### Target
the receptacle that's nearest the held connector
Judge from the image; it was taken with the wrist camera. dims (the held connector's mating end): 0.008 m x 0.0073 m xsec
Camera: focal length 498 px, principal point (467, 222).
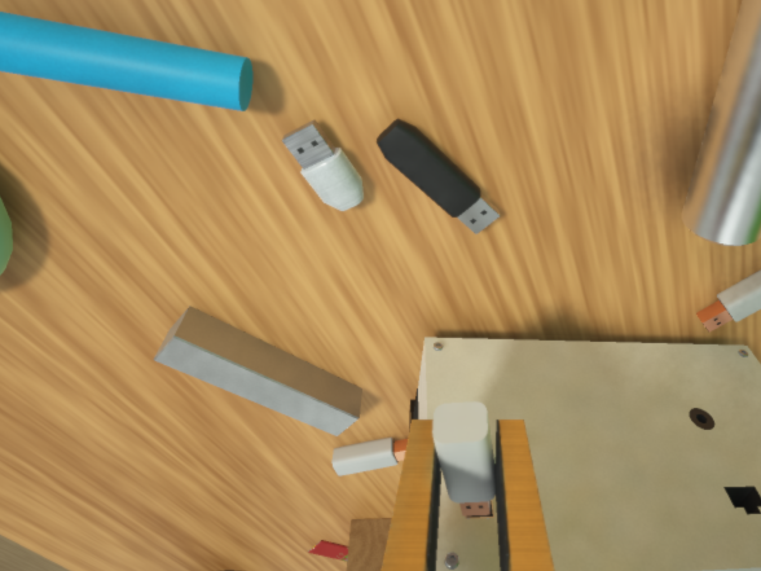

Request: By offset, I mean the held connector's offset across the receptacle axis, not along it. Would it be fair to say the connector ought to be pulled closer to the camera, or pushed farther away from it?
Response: pushed

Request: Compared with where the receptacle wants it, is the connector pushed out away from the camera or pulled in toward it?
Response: Pulled in

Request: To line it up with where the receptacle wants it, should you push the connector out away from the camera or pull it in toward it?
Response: Push out

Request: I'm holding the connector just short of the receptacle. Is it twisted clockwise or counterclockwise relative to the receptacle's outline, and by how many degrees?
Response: Clockwise, 5.7 degrees.

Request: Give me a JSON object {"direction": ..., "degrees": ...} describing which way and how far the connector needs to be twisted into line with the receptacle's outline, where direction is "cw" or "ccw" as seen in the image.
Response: {"direction": "ccw", "degrees": 5.7}

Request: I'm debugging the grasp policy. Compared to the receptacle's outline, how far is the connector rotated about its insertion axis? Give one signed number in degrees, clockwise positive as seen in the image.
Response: 5.7°

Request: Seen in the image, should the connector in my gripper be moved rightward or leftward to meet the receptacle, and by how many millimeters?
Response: Rightward, 1 mm

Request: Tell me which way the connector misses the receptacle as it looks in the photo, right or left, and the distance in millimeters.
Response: Left, 1 millimeter

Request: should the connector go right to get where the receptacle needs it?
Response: yes

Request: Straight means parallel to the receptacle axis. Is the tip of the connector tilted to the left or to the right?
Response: The tip is tilted to the right.

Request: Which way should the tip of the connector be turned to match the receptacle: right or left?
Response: Left

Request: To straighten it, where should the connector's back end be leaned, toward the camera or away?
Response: It should be leaned away from the camera.

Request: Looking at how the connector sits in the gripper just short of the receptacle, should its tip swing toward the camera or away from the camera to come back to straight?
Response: Its tip should swing 8.3° toward the camera.

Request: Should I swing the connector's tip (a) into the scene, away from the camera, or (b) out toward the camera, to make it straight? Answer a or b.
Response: b
